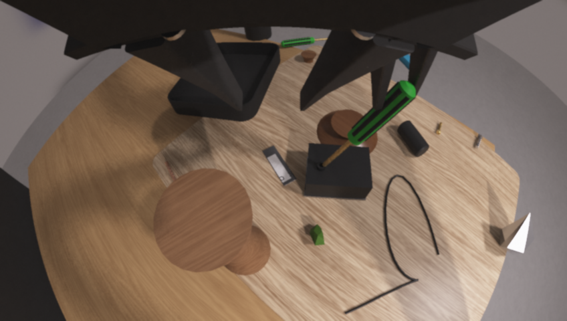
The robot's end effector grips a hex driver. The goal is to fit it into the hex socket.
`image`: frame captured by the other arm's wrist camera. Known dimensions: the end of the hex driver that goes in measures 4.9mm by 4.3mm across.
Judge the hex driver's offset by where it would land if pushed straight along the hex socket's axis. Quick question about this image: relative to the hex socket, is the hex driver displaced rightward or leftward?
It's displaced rightward.
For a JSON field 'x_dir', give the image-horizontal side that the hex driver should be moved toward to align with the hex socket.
left
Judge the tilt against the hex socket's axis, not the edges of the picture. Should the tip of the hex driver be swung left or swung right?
It should be swung right.
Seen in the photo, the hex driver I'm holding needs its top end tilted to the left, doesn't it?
Yes
